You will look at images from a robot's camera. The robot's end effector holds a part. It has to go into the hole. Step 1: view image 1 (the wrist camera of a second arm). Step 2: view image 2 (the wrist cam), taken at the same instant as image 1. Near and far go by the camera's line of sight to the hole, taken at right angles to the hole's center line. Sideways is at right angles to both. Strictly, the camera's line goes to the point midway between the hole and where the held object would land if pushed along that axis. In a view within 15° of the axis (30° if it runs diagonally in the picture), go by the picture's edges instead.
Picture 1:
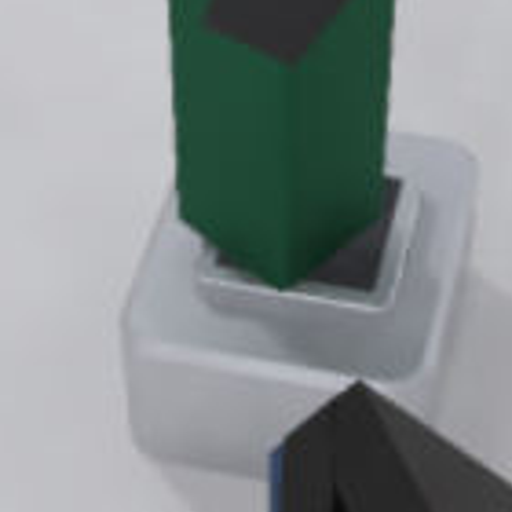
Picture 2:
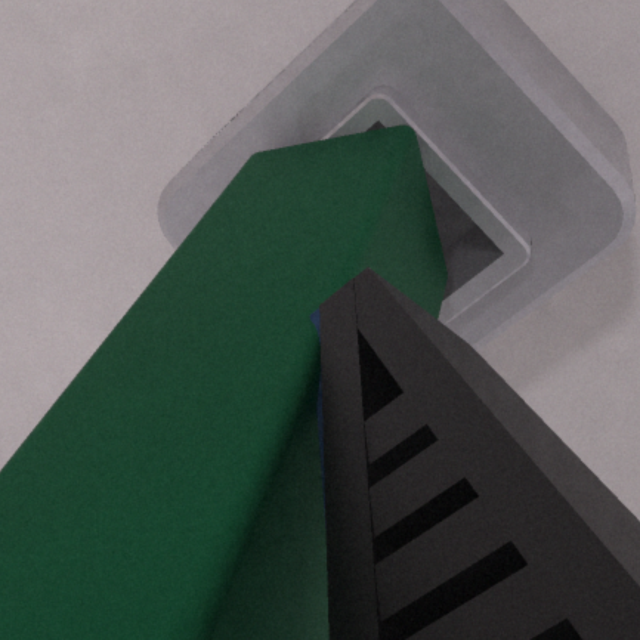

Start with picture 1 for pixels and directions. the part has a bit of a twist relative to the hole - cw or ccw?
cw
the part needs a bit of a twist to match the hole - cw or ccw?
ccw
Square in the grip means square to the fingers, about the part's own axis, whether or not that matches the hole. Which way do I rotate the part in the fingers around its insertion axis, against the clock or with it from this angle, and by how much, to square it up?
Against the clock, 30°
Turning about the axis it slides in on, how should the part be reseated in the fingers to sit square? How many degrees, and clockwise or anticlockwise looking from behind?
30 degrees anticlockwise
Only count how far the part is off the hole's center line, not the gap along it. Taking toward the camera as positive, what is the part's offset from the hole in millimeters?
-1 mm
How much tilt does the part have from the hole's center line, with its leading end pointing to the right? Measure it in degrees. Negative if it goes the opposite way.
-1
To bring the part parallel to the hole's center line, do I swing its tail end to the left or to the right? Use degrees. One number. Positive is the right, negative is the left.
-1
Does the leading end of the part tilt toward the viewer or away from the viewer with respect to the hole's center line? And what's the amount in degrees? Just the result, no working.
0 degrees
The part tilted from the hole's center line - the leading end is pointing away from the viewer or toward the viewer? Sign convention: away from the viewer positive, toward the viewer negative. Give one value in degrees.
0
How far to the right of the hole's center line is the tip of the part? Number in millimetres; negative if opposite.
-4
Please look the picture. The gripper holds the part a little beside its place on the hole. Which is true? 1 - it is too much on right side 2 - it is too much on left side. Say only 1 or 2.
2
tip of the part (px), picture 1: (279, 214)
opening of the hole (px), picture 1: (311, 221)
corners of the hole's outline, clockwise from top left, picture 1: (253, 153), (404, 178), (373, 293), (214, 265)
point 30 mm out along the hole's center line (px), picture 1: (313, 51)
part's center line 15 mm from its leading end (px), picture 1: (280, 133)
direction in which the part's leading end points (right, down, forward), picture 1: [-0.03, 0.68, 0.73]
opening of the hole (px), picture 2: (374, 242)
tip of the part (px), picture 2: (348, 219)
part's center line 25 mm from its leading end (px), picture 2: (303, 313)
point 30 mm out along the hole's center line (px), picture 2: (324, 361)
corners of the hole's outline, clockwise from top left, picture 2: (251, 232), (378, 119), (504, 253), (371, 355)
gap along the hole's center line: 1 mm
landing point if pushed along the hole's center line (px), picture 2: (348, 218)
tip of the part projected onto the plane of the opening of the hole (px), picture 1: (280, 217)
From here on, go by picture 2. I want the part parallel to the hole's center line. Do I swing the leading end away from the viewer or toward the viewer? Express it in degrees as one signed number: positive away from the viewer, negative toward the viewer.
1
